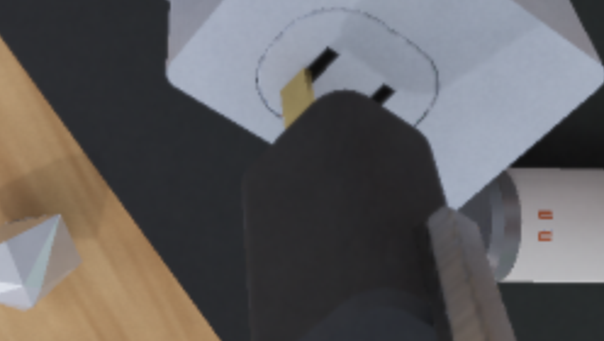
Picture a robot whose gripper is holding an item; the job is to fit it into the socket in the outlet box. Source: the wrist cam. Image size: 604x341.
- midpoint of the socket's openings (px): [347, 84]
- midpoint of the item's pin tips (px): [322, 98]
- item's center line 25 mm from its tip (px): [338, 189]
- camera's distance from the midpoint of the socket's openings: 19.0 cm
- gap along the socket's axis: 0 mm
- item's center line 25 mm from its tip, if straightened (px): [336, 190]
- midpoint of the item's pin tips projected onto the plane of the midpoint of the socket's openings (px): [322, 97]
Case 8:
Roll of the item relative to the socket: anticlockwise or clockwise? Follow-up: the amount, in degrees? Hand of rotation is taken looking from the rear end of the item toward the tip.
1° clockwise
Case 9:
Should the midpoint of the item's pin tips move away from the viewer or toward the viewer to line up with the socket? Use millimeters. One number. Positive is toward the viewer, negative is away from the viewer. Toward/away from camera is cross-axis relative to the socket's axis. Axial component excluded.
2
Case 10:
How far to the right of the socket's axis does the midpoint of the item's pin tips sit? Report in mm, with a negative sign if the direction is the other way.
-5
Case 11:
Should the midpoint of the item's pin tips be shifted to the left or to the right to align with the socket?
right
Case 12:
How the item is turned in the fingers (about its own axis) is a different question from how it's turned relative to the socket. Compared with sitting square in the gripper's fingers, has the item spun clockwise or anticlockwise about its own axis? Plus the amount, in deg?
0°
